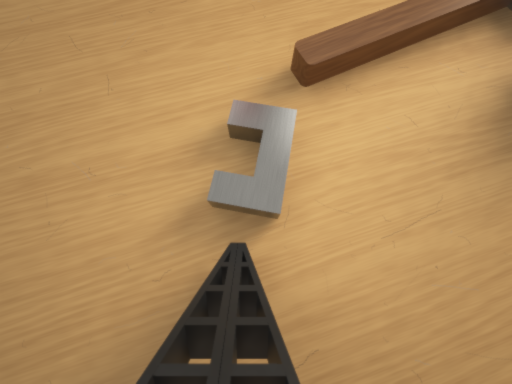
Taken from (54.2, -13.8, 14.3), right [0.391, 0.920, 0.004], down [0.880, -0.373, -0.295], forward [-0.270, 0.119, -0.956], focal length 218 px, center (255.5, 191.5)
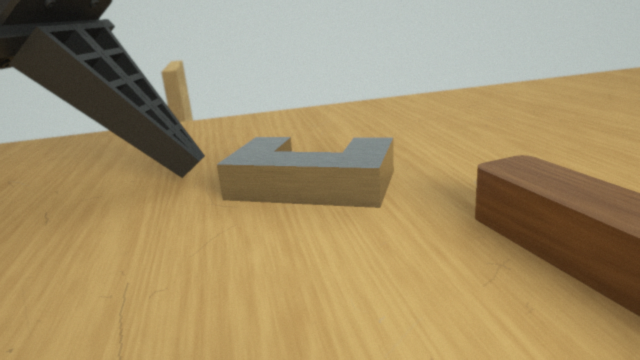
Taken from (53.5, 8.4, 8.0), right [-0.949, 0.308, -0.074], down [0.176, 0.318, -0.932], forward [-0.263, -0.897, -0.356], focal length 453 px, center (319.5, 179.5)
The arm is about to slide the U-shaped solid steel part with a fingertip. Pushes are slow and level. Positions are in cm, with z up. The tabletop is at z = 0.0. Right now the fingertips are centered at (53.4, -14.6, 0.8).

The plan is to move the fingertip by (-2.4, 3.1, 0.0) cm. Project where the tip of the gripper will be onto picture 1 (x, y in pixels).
(269, 196)

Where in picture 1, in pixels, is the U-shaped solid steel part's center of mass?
(259, 158)

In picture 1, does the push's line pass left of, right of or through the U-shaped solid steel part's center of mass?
Right of it

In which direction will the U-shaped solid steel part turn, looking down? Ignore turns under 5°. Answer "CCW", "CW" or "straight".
CCW
